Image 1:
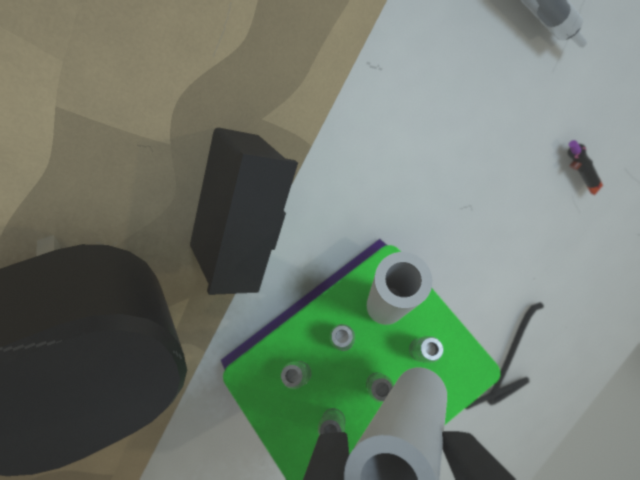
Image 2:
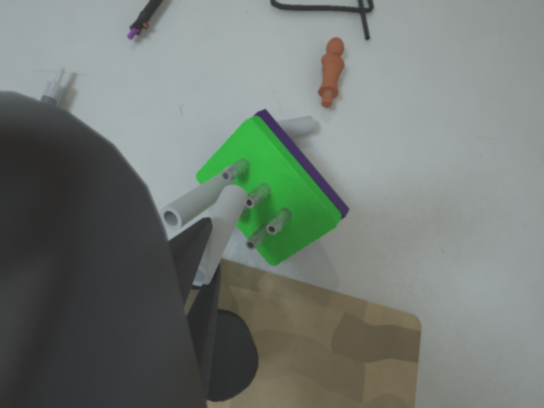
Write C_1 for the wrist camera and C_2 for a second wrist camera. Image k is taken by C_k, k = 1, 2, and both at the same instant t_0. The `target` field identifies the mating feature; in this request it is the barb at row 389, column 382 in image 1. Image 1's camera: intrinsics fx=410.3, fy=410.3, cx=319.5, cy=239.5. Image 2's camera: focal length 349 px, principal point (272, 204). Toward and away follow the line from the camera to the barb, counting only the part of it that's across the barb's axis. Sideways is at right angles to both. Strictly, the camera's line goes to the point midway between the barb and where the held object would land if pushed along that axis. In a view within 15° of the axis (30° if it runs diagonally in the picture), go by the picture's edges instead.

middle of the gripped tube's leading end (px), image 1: (420, 393)
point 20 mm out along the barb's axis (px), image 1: (387, 395)
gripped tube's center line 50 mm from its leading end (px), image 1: (393, 473)
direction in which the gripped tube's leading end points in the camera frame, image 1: [0.32, 0.10, 0.94]
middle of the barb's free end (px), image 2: (248, 202)
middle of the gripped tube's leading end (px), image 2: (235, 195)
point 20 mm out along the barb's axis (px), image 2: (230, 218)
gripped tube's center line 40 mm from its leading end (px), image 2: (207, 250)
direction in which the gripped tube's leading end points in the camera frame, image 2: [0.22, -0.61, 0.76]
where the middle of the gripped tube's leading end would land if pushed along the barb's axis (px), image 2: (246, 186)
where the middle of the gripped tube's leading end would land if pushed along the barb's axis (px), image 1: (414, 389)

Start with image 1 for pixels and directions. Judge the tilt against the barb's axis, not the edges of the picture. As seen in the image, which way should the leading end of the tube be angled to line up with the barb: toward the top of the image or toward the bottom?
bottom

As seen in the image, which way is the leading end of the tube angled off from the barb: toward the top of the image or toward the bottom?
top

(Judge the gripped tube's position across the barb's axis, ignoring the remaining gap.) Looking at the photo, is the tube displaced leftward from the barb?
No

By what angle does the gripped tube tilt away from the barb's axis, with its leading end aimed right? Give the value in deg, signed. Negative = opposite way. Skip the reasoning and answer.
+14

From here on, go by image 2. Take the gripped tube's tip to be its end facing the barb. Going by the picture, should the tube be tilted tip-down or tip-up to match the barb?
tip-down

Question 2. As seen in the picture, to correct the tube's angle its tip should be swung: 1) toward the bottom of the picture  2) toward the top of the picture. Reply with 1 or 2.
1
